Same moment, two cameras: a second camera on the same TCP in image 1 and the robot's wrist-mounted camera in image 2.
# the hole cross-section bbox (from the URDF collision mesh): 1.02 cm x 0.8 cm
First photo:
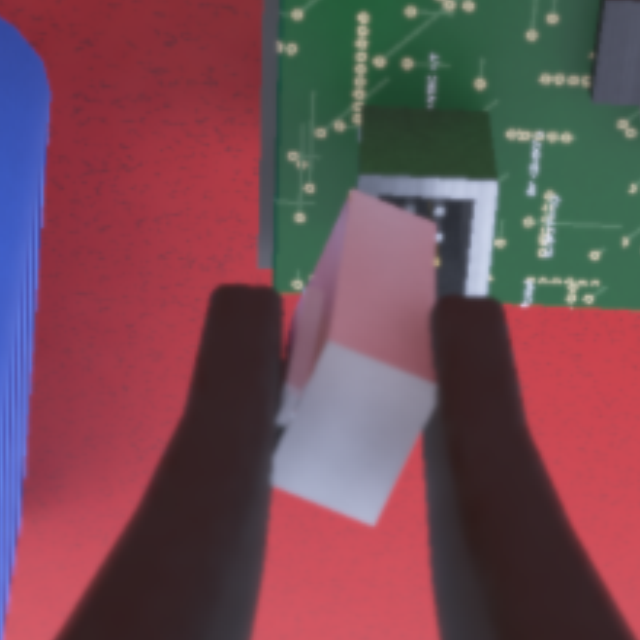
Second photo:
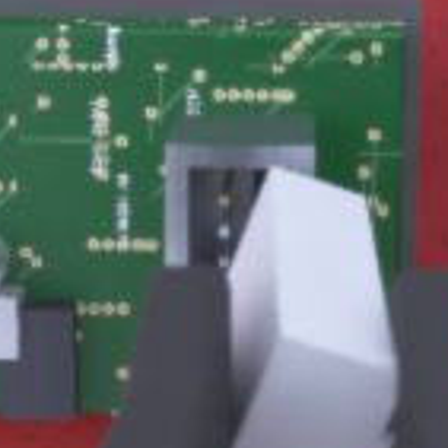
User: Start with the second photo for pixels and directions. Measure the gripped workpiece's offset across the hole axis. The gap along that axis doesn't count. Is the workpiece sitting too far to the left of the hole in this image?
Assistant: No
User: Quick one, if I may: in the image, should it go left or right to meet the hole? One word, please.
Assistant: left
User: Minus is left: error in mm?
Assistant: 4.3 mm
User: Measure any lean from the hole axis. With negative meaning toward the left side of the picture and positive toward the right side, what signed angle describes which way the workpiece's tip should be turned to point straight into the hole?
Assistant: +3°
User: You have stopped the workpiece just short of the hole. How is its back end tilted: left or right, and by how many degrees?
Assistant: Right, 3°
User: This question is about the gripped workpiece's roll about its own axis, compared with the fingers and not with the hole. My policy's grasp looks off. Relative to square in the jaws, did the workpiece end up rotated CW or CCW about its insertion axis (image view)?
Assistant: CW
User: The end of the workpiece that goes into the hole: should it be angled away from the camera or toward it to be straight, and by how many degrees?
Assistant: Away from the camera, 9°
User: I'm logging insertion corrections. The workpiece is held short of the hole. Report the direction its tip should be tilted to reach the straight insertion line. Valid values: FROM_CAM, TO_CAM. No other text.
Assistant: FROM_CAM
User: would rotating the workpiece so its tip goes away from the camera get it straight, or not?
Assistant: yes
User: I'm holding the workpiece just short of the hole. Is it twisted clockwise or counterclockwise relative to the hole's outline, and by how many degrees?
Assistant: Clockwise, 20 degrees.
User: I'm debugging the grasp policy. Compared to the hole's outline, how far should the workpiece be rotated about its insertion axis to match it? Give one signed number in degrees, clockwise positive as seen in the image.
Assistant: -20°
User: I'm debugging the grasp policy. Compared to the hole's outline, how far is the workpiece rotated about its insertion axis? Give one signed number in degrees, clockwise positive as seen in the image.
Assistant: 20°
